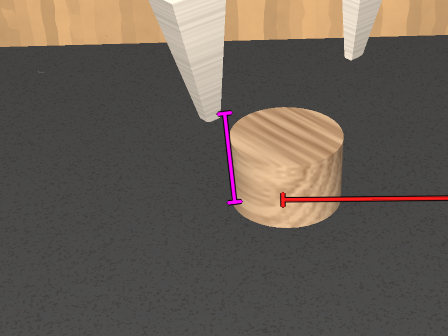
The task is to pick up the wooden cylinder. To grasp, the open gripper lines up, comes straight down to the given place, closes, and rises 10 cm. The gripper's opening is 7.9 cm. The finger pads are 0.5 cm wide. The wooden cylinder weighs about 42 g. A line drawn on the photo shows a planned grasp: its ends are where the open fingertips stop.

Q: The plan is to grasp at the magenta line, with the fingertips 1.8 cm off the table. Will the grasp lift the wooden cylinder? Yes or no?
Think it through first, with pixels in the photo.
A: Open fingertips: [224, 113] and [234, 202]
Way in: clear.
The fingers overlap it by 1.5 cm from their tips.
They only catch its edge, so the first finger pushes it aside.
Answer: No
